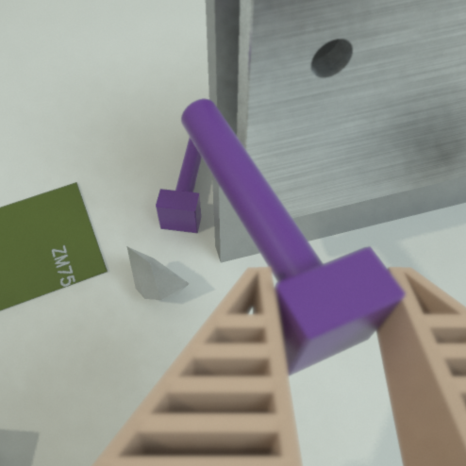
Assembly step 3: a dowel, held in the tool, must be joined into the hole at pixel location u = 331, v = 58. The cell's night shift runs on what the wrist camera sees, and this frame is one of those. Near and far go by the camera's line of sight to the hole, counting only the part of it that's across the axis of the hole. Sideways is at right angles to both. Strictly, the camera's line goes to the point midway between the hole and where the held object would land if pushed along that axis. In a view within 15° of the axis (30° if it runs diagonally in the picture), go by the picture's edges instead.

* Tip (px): (198,114)
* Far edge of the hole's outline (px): (336,73)
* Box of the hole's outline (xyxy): [310, 38, 352, 77]
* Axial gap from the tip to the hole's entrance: 4.2 mm
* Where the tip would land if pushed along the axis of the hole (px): (193,102)
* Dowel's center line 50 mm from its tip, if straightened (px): (271,314)

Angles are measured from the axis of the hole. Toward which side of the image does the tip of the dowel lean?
Left

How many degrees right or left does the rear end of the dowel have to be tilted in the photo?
9° left.

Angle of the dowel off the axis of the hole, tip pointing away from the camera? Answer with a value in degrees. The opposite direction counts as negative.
-5

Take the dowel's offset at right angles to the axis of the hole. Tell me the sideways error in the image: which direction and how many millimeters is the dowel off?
Left, 31.1 mm

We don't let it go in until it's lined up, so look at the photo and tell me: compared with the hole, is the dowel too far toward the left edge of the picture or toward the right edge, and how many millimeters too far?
Toward the left edge, 31.1 mm
